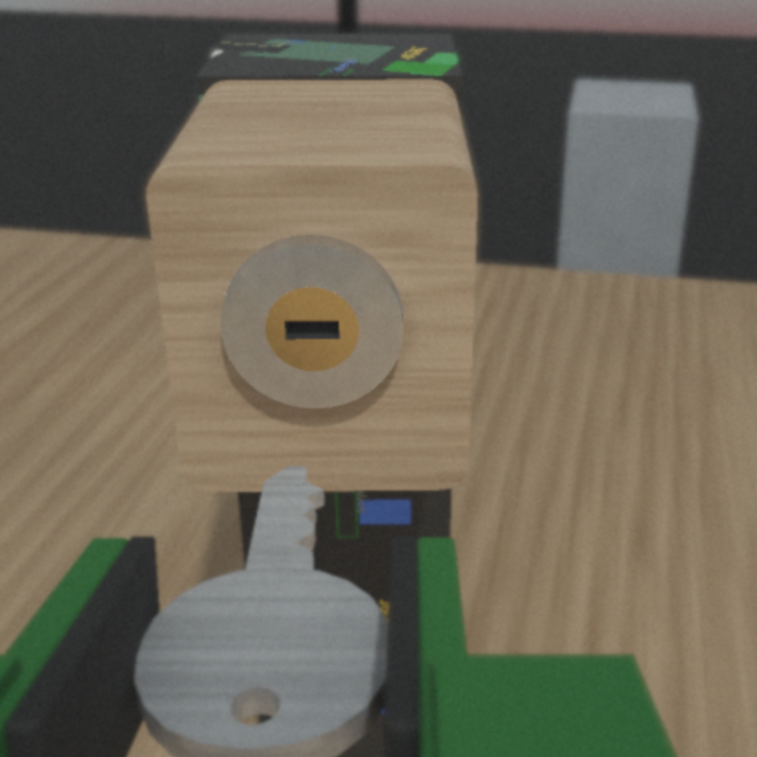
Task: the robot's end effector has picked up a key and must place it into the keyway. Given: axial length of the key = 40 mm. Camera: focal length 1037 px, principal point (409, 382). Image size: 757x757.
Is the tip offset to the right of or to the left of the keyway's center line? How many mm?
right, 0.7 mm
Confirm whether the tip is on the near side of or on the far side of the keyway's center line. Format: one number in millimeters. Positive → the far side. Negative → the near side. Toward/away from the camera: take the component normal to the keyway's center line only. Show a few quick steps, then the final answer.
Tip at (297, 473), keyway at (312, 329)
Gap along the axis ≈ 28.8 mm
Pushed straight in, it lands at (314, 354)
Its miss has a component of 23.7 px to the far side
Scale that way ≈ 6.62 px/mm
Offset = 23.7 / 6.62 = 3.6 mm
So: 3.6
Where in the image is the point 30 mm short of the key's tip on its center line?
(264, 670)
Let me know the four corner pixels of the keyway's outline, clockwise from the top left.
(284, 320), (339, 320), (339, 339), (285, 339)
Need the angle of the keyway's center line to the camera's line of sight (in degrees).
26°
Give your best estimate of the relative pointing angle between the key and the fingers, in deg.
15°
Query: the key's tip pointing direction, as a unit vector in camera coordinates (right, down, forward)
[0.00, -0.49, 0.87]
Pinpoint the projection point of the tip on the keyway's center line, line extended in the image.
(295, 446)
